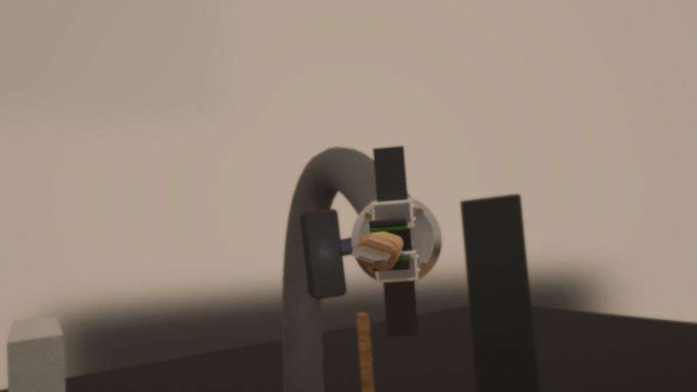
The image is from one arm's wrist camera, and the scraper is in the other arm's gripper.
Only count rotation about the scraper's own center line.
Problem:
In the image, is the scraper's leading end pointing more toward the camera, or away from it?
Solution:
toward

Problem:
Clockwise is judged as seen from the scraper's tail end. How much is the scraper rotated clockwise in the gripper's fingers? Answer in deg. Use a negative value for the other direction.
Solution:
-22

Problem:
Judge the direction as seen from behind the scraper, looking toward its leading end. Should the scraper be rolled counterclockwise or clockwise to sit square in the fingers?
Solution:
clockwise

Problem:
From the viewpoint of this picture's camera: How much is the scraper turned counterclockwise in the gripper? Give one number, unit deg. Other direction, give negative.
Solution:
-22
